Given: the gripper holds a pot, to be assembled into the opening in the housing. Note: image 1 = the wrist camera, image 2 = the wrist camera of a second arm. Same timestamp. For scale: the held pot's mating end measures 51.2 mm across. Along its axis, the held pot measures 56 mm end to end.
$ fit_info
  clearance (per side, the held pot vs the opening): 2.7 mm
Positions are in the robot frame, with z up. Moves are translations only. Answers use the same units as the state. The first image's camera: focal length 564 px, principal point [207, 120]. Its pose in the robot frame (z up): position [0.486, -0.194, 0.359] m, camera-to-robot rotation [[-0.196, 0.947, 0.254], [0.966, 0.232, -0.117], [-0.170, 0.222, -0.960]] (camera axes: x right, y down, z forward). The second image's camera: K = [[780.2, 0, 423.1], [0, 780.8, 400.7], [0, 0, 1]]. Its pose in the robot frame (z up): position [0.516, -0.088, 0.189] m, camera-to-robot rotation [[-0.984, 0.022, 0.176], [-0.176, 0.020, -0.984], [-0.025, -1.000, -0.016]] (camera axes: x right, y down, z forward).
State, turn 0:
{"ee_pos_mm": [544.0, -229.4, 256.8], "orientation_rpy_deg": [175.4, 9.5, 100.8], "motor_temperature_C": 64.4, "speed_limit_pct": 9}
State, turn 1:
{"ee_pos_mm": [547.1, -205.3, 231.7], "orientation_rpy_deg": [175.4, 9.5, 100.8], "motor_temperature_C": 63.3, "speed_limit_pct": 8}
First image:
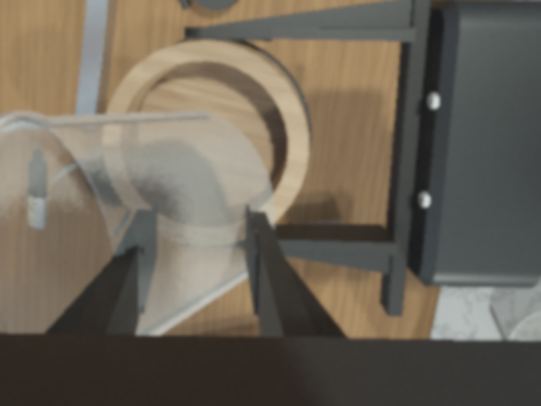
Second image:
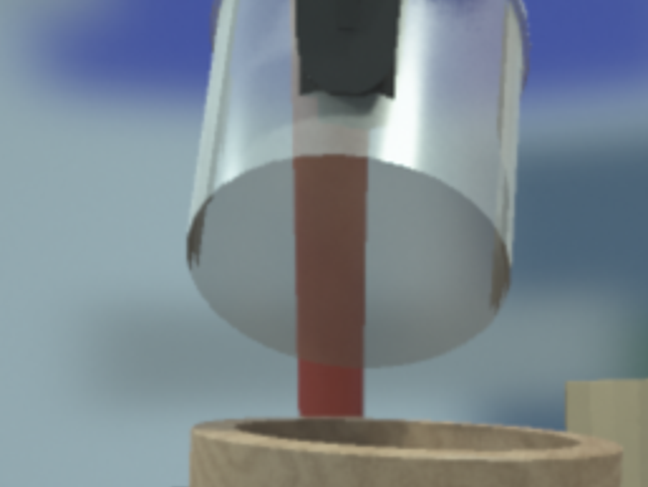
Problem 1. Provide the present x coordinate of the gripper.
547.1
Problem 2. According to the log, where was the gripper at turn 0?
[544.0, -229.4, 256.8]
